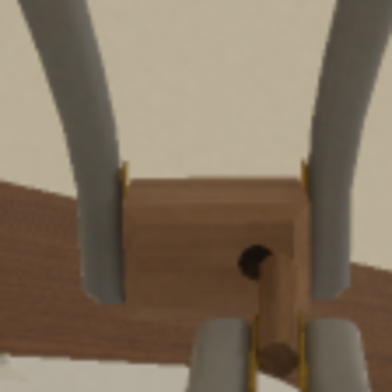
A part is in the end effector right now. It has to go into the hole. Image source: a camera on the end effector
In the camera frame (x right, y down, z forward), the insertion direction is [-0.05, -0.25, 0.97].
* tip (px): [277, 268]
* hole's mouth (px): [257, 263]
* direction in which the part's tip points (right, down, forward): [0.01, -0.32, 0.95]
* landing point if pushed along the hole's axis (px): [276, 264]
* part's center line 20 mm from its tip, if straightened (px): [287, 311]

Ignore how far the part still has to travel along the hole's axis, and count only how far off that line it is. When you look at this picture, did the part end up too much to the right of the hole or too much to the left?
right

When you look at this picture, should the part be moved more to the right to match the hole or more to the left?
left

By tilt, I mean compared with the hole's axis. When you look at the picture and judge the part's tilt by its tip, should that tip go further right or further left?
The tip should go further left.

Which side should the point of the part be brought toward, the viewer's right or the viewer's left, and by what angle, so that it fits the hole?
The viewer's left, 3°

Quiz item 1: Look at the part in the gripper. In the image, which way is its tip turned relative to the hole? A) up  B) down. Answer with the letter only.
A

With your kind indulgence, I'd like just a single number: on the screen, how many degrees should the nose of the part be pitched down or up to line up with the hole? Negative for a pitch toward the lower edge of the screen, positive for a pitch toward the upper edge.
-4°
